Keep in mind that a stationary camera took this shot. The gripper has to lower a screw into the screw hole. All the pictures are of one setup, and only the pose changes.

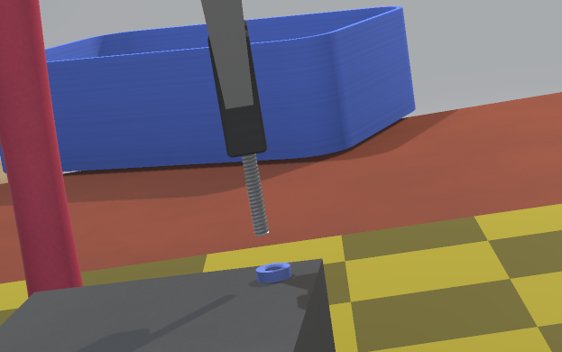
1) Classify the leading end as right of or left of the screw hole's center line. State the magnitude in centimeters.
left, 0.11 cm
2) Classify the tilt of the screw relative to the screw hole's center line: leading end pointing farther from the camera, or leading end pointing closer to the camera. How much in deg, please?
farther, 3°

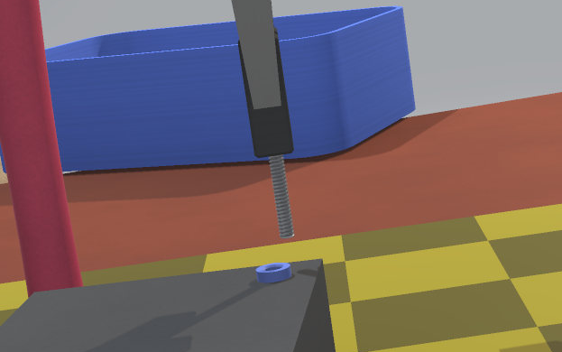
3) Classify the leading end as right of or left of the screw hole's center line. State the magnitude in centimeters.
right, 0.36 cm
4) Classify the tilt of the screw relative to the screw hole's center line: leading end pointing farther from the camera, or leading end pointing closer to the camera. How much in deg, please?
farther, 3°

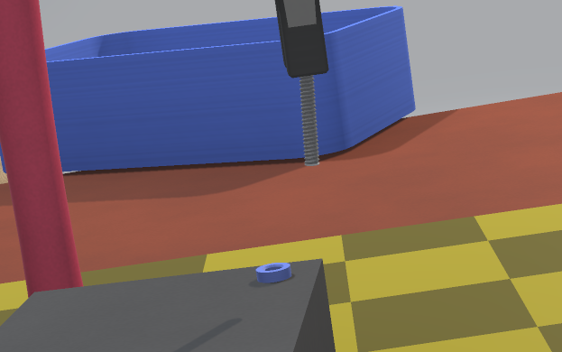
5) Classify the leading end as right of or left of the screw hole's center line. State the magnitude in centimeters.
right, 1.02 cm
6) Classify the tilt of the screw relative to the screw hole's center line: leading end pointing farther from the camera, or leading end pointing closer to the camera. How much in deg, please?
0°

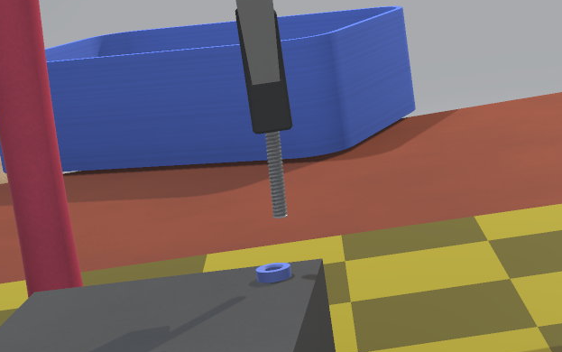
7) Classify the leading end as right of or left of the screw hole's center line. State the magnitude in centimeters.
right, 0.28 cm
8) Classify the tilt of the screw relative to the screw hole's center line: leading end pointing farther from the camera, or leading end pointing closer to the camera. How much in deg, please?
0°

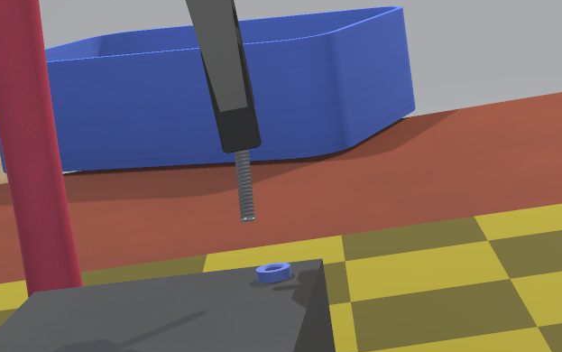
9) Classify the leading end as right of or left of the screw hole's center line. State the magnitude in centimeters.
left, 0.34 cm
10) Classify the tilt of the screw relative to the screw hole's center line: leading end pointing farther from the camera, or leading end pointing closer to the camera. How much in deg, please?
closer, 21°

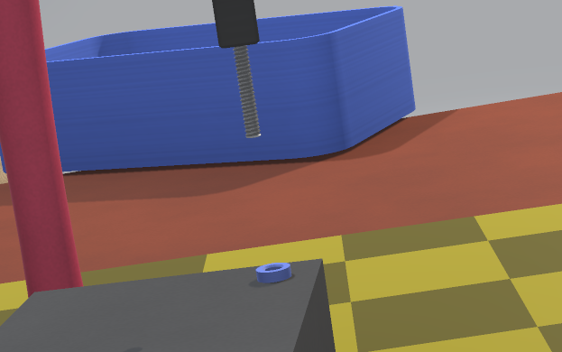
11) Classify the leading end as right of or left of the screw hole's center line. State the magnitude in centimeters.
0.00 cm
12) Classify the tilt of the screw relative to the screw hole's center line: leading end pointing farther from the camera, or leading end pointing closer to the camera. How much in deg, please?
0°

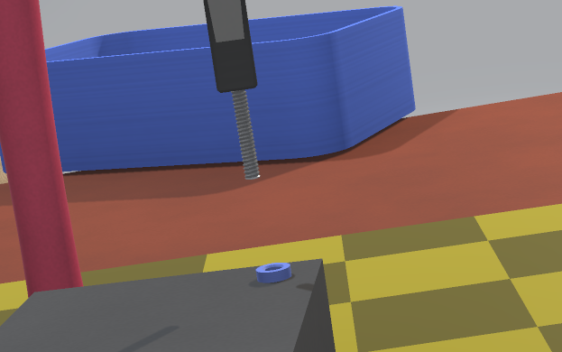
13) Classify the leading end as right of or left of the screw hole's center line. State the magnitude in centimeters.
left, 0.13 cm
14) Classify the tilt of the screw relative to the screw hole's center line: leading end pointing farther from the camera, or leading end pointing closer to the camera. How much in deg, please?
farther, 1°

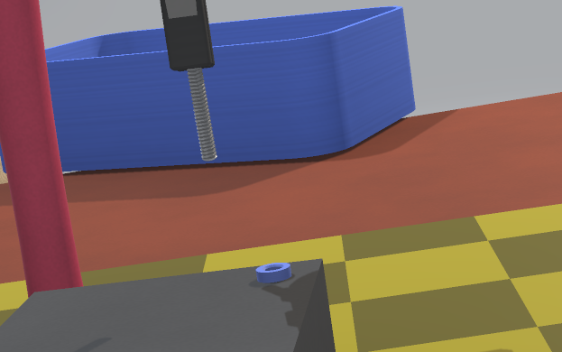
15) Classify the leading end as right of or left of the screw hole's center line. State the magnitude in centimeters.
left, 0.88 cm
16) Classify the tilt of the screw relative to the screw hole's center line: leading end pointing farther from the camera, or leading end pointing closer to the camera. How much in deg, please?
farther, 12°
